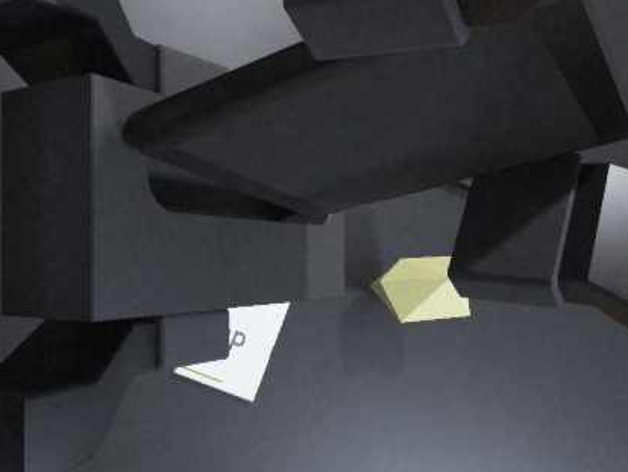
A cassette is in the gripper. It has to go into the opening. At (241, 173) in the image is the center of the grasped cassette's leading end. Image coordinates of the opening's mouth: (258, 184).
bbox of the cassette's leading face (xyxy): [130, 114, 318, 216]
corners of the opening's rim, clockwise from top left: (149, 123), (332, 169), (332, 225), (149, 208)
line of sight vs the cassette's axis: 57.8°
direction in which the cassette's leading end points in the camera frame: [-0.82, 0.18, 0.54]
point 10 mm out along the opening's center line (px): (304, 181)
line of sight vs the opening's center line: 56.8°
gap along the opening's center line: 2.1 mm
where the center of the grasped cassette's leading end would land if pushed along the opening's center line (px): (231, 174)

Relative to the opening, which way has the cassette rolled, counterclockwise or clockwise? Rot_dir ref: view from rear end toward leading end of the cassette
clockwise

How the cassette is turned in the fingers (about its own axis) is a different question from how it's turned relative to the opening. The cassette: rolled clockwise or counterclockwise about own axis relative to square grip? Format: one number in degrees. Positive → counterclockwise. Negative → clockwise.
20.1

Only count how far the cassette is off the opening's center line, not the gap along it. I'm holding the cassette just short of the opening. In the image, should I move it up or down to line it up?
down

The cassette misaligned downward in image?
No

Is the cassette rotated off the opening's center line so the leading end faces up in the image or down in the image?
down

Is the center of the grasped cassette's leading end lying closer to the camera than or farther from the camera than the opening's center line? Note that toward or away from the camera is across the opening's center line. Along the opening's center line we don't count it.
closer

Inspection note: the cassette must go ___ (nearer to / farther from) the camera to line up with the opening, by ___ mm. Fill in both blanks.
Farther from, 8.5 mm
